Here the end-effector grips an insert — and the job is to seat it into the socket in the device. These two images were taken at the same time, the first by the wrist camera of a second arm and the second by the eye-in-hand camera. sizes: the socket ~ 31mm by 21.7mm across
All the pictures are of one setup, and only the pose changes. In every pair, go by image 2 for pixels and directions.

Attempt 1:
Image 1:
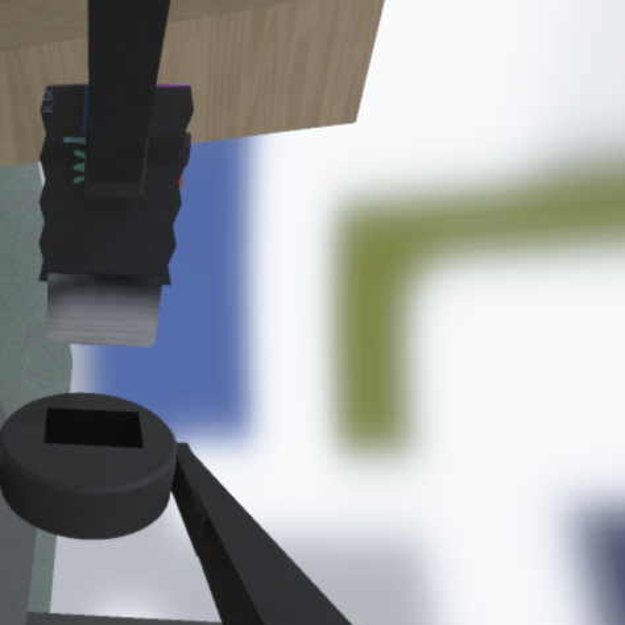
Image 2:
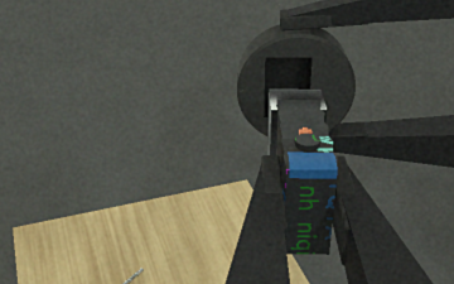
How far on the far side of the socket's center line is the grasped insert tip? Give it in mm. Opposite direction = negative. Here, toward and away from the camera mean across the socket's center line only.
0.0
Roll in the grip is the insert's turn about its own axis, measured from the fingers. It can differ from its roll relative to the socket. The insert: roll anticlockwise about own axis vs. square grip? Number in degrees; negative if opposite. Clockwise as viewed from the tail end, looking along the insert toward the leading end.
0
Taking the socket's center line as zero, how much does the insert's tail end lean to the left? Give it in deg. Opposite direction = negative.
0
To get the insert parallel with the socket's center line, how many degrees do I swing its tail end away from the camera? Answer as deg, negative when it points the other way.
0
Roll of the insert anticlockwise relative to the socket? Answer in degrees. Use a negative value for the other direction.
0
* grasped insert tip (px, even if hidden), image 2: [293, 120]
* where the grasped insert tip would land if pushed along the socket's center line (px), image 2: [287, 88]
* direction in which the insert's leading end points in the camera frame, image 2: [0.02, -0.46, 0.89]

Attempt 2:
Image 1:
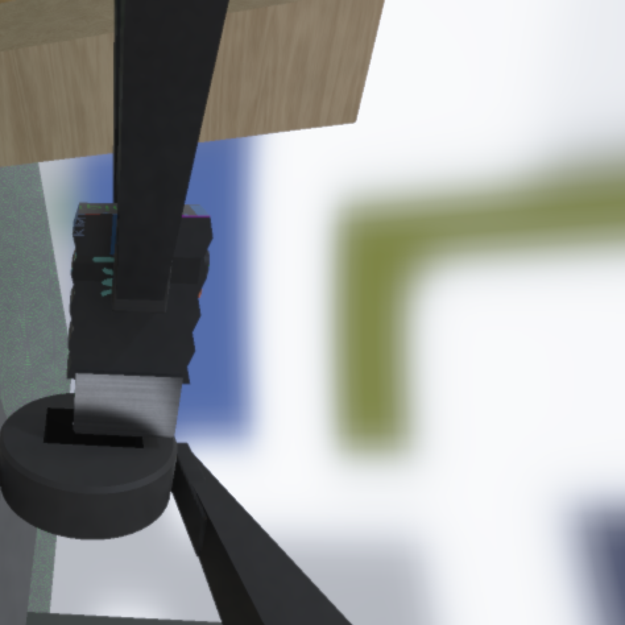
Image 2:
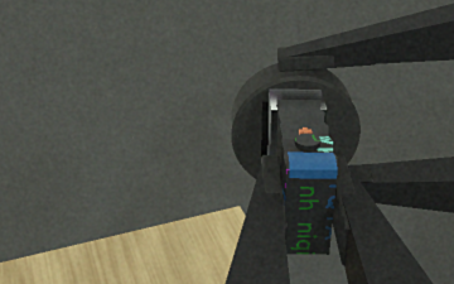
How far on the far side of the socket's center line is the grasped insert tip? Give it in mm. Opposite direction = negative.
-8.0
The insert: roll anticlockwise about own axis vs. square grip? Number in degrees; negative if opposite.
0
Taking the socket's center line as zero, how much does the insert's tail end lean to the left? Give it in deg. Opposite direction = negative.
+1
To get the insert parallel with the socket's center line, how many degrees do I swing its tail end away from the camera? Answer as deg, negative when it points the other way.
0
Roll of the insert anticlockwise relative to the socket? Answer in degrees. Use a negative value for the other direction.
0
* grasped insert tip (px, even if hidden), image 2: [293, 120]
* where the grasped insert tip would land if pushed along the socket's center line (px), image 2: [291, 115]
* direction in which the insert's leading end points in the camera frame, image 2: [0.02, -0.46, 0.89]
